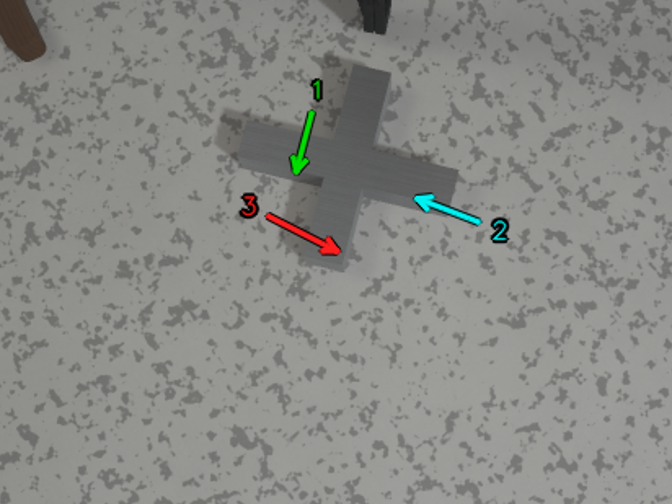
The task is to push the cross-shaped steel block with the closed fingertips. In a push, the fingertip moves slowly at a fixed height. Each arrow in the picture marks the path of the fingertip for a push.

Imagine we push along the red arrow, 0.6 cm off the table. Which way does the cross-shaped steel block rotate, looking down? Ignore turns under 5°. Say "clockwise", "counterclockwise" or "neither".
counterclockwise
